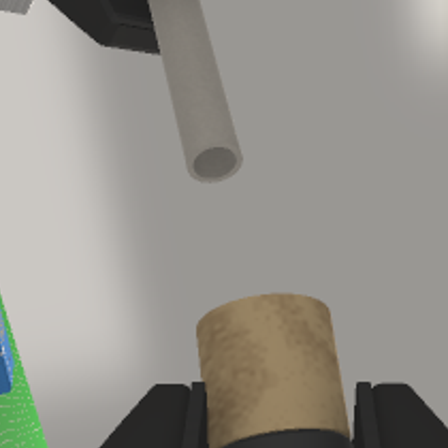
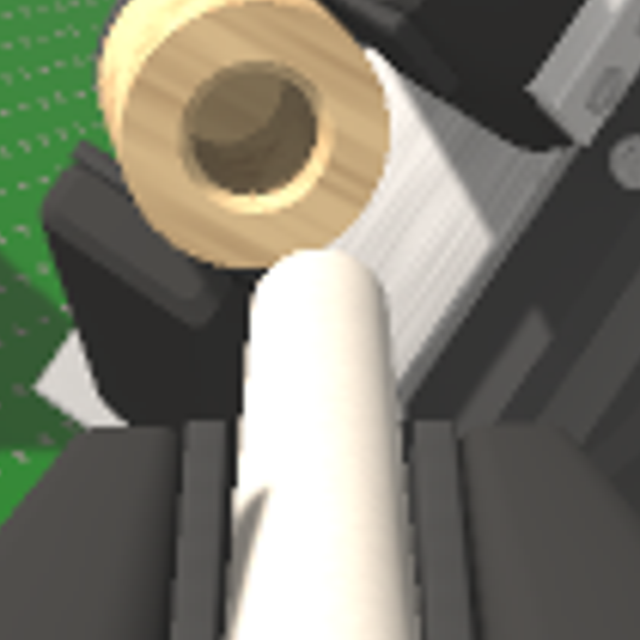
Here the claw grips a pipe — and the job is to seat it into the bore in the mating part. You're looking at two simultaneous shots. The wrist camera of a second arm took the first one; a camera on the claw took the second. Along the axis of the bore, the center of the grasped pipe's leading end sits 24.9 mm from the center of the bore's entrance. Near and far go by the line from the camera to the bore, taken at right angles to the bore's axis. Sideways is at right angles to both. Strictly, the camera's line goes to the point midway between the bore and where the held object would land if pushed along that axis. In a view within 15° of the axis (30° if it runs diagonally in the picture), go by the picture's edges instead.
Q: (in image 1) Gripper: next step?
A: Swing the pipe's back end 6 deg to the right and 7 deg toward the viewer, pivoting on its tip. Move the pipe 4 mm to the right and 4 mm away from the viewer. Then guide it straight in.

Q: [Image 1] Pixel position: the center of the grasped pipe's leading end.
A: [214, 163]

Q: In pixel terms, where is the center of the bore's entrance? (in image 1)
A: [263, 323]

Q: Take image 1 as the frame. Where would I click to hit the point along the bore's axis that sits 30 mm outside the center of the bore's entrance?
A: [238, 144]

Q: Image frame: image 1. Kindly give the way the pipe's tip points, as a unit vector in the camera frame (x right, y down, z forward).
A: [0.21, 0.87, -0.44]

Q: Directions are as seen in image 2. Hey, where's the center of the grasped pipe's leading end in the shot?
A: [319, 315]

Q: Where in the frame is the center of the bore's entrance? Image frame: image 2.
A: [255, 137]

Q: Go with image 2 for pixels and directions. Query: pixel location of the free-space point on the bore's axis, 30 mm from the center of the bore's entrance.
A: [326, 255]

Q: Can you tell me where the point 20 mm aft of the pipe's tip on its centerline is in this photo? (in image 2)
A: [320, 429]

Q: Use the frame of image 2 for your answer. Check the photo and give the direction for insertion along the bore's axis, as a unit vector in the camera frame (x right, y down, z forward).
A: [-0.14, -0.34, 0.93]

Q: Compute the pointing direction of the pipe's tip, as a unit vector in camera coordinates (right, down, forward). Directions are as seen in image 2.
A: [0.02, -0.34, 0.94]

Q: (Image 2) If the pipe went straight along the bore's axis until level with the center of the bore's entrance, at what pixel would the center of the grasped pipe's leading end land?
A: [262, 209]

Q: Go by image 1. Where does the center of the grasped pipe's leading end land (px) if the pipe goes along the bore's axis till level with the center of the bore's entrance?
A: [234, 317]
